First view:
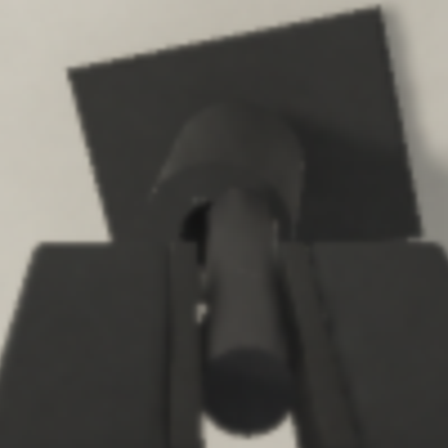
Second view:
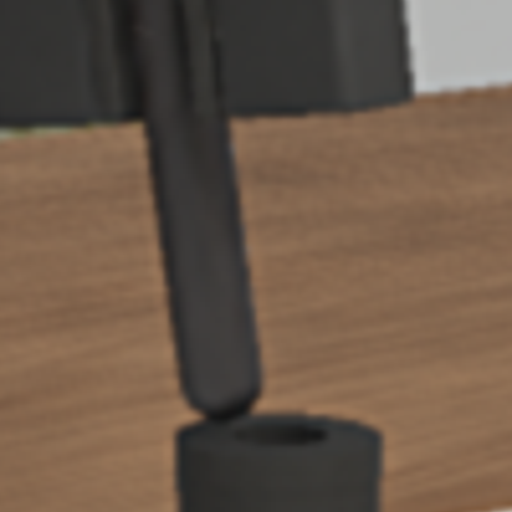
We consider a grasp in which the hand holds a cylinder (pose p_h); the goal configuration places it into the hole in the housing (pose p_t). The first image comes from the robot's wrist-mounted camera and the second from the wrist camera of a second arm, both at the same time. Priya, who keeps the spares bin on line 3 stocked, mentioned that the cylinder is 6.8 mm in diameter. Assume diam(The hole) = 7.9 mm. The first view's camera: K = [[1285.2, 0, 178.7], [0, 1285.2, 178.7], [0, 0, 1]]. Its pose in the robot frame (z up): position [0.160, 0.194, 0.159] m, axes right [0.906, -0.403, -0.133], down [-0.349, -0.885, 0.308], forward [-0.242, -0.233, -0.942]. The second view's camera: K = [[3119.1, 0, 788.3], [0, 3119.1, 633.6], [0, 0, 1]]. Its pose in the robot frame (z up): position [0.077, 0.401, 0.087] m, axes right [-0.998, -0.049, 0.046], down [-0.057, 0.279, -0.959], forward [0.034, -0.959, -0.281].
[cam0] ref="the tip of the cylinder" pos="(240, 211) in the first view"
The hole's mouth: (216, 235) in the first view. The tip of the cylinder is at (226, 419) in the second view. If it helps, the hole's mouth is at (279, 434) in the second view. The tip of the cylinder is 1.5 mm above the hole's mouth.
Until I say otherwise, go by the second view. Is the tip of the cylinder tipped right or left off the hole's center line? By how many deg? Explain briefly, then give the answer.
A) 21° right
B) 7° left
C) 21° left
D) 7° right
Tip at (226, 419)
30 mm back along its center line: (176, 46)
If it were straight, that would be at (224, 44)
The difference has a component of 48.1 px left
At about 13.05 px/mm, that's 48.1 / 13.05 = 3.7 mm
Its rear end leans asin(3.7 / 30) = 7° that way, so its tip points right
Answer: D
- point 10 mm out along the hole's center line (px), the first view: (206, 270)
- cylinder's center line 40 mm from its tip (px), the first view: (245, 348)
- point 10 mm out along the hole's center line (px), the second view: (279, 313)
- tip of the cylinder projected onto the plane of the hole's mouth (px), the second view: (226, 437)
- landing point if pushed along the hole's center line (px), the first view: (241, 207)
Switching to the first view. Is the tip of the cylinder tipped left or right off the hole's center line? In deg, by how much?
left, 4°
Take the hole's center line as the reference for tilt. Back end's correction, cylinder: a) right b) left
b
